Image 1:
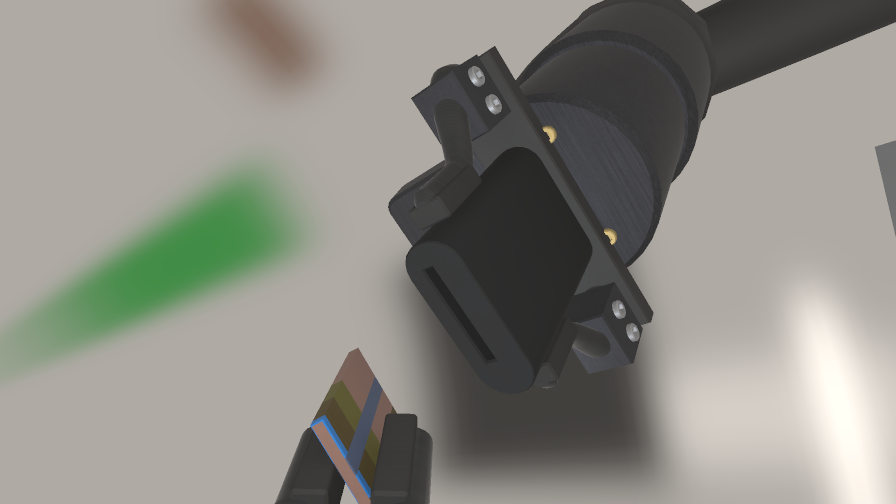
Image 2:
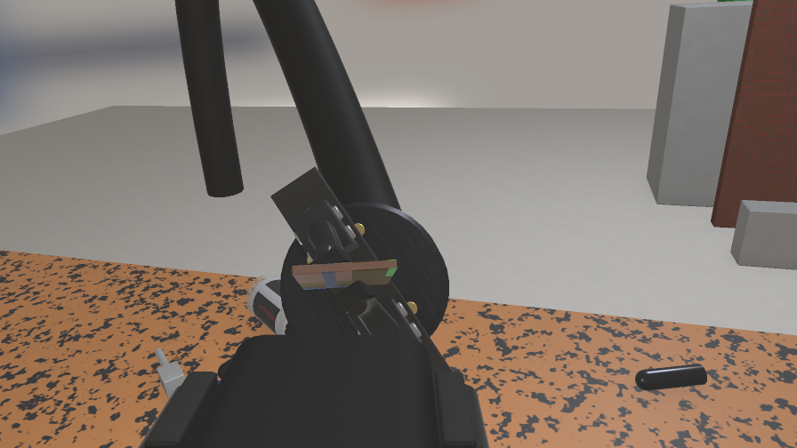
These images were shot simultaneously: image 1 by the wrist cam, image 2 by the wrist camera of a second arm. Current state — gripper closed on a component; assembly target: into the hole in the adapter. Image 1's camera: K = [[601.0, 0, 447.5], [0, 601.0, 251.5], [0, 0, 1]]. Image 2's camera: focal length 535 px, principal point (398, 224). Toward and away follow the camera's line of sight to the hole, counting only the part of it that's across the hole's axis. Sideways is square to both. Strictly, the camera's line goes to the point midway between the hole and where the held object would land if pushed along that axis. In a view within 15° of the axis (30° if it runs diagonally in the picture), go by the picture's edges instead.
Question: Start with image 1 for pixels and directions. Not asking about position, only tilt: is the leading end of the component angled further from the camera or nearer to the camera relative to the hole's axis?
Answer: Further
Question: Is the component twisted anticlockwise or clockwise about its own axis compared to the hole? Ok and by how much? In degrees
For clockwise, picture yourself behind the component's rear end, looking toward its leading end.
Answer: Clockwise, 3 degrees
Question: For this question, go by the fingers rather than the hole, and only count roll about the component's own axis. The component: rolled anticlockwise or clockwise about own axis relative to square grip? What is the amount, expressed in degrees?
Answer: Anticlockwise, 30 degrees
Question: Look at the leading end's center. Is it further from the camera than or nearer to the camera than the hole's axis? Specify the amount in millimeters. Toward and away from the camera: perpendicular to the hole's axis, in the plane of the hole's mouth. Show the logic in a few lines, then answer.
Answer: Leading end at (384, 401), hole at (459, 316)
Gap along the axis ≈ 20.0 mm
Pushed straight in, it lands at (428, 340)
Its miss has a component of 37.9 px further from the camera
Scale that way ≈ 3.27 px/mm
Offset = 37.9 / 3.27 = 11.6 mm
Answer: Further, 11.6 mm
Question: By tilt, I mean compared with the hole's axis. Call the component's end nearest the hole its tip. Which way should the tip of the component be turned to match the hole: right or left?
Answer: Right
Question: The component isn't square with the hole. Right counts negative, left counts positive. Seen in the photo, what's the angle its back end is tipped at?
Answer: -9°
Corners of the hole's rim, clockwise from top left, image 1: (423, 271), (432, 267), (494, 359), (486, 362)
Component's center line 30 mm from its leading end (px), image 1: (360, 484)
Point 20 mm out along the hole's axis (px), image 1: (416, 377)
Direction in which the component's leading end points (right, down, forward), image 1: [0.01, -0.16, 0.99]
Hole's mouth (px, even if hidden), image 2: (323, 359)
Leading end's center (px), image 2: (345, 267)
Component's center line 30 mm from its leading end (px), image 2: (345, 282)
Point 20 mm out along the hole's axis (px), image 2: (334, 311)
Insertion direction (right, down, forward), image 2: [0.00, 0.32, -0.95]
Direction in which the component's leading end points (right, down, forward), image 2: [0.09, -0.22, -0.97]
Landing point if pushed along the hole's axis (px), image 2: (335, 307)
